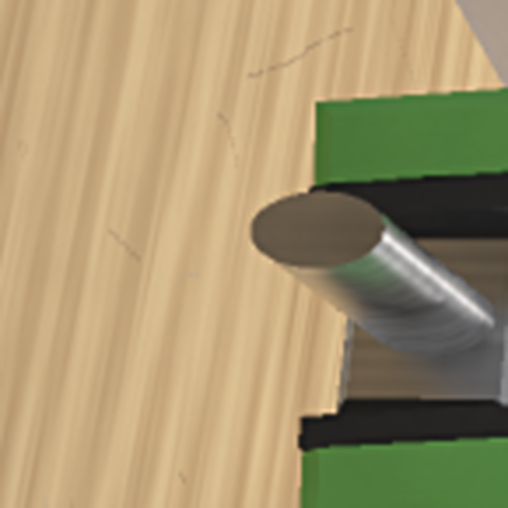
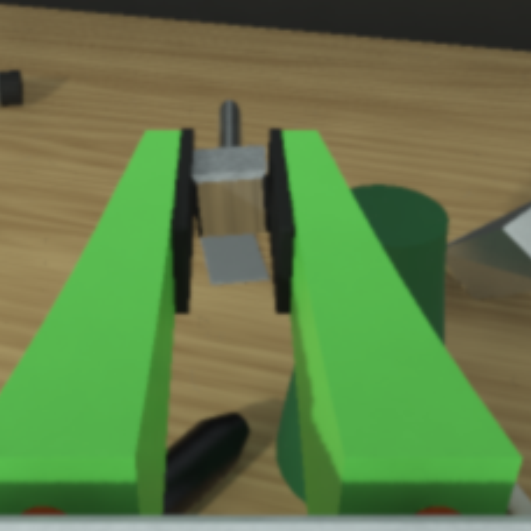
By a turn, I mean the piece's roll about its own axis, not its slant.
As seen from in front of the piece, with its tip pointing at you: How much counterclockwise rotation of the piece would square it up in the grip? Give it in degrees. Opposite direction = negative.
5

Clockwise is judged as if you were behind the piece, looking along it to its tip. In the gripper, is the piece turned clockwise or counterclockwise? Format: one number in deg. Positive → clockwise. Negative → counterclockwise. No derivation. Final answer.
-5
